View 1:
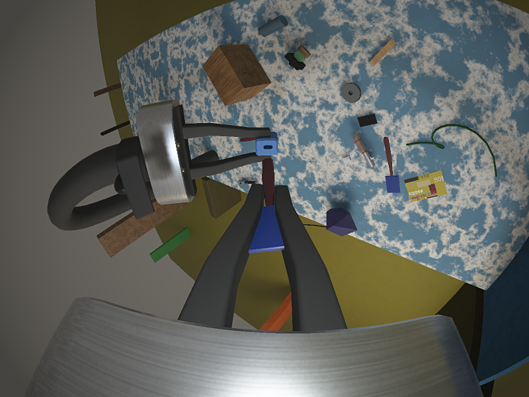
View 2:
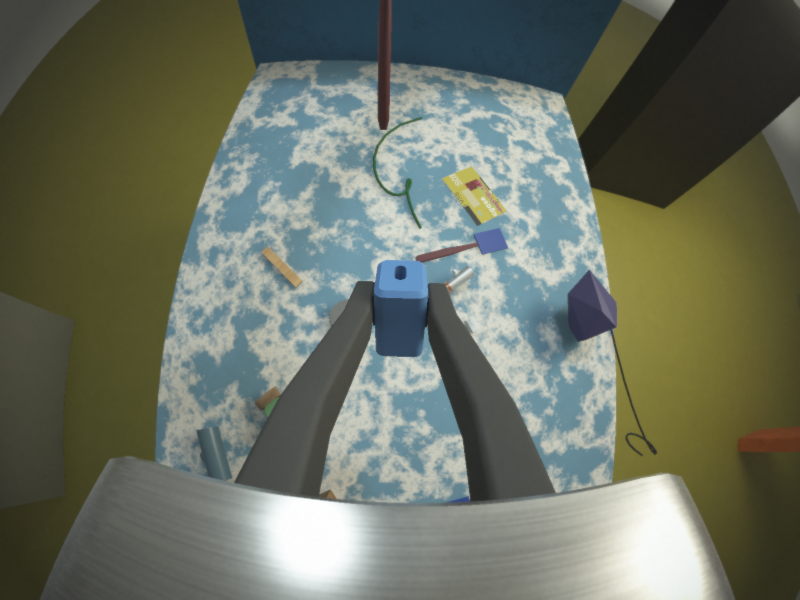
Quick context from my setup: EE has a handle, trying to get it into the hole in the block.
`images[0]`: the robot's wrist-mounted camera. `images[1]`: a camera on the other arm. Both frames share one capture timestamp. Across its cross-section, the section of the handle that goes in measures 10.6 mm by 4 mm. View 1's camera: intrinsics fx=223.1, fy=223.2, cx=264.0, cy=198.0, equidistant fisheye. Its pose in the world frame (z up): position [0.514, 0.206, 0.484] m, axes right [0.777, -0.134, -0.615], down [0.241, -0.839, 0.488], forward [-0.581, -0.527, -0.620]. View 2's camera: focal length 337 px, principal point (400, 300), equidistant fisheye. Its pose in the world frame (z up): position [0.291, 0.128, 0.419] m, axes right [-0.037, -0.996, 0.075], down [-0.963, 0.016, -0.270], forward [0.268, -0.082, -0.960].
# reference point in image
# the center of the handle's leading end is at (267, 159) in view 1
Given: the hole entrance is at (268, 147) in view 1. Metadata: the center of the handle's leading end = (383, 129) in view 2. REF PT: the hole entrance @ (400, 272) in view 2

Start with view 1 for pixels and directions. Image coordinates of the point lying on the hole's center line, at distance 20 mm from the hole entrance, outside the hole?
(267, 152)
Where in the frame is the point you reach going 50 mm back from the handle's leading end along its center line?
(268, 182)
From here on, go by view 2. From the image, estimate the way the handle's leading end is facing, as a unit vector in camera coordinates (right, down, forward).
[-0.02, 0.81, 0.58]
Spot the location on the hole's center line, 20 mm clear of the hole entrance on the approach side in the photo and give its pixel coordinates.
(401, 231)
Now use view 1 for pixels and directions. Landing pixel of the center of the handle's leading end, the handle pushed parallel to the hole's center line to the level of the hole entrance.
(267, 141)
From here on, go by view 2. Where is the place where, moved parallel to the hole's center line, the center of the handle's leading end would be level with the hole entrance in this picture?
(383, 271)
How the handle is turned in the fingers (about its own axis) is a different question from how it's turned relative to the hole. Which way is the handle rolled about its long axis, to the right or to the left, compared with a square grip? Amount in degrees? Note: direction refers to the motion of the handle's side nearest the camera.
right, 10°
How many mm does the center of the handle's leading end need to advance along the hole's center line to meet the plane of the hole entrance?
61.8 mm
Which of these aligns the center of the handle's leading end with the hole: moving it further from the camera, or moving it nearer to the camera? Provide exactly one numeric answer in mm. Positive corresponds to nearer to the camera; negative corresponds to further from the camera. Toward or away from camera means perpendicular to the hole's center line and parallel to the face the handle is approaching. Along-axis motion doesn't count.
+0.3
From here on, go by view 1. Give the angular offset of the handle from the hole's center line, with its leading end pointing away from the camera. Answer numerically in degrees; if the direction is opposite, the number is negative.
0
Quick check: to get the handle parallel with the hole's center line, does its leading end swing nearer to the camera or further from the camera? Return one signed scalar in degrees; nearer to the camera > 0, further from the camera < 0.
0
